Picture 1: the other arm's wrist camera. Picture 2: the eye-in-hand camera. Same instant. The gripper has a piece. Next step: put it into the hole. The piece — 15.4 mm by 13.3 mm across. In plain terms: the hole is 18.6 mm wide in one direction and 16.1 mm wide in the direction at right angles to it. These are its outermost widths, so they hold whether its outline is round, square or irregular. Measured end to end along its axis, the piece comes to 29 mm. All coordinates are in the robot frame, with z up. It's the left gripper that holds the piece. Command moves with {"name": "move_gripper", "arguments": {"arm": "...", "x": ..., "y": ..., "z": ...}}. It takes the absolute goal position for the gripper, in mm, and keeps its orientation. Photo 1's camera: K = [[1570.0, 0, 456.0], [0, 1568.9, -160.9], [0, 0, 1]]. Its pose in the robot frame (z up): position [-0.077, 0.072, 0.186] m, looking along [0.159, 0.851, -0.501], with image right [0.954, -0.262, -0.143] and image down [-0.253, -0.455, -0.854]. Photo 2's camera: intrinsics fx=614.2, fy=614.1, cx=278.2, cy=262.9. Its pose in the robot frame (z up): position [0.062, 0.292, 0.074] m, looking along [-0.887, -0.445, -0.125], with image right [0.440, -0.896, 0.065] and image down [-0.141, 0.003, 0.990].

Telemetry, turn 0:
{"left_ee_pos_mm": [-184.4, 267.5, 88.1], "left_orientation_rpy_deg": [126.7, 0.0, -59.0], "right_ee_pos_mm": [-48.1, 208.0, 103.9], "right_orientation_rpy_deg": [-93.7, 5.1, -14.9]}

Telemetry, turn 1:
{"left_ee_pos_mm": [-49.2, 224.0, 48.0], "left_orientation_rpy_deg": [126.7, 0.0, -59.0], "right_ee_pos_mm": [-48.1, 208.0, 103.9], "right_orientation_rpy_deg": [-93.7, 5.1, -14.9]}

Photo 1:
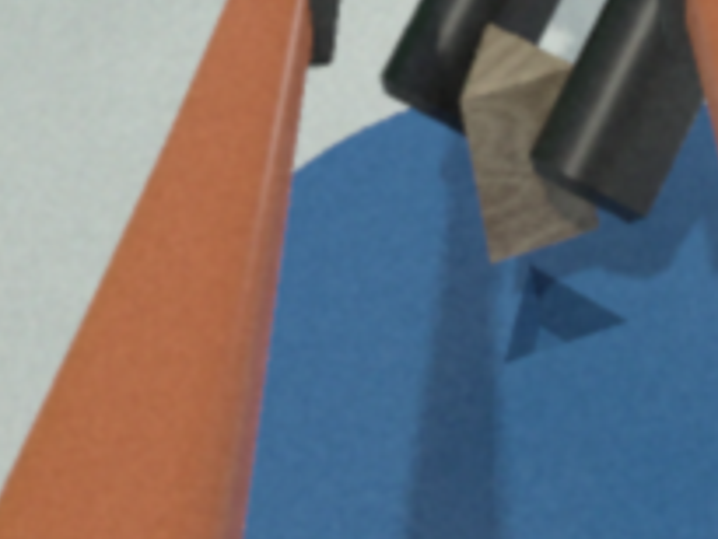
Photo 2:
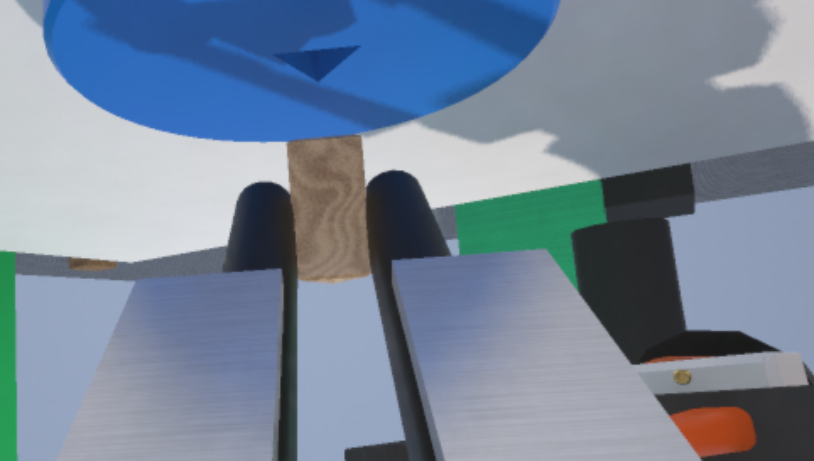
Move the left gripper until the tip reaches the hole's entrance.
{"name": "move_gripper", "arguments": {"arm": "left", "x": -48.5, "y": 224.5, "z": 30.3}}
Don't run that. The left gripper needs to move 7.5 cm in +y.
{"name": "move_gripper", "arguments": {"arm": "left", "x": -49.2, "y": 299.0, "z": 48.0}}
